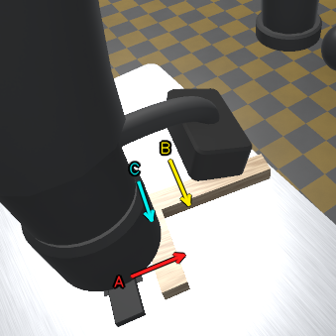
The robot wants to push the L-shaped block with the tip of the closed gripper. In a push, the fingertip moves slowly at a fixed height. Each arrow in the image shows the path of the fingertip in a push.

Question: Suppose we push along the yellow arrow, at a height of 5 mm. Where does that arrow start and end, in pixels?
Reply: From (170, 160) to (188, 204)

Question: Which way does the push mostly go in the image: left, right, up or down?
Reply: down

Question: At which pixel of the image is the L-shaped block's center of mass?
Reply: (190, 209)

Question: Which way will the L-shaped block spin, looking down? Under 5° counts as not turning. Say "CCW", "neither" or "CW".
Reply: neither
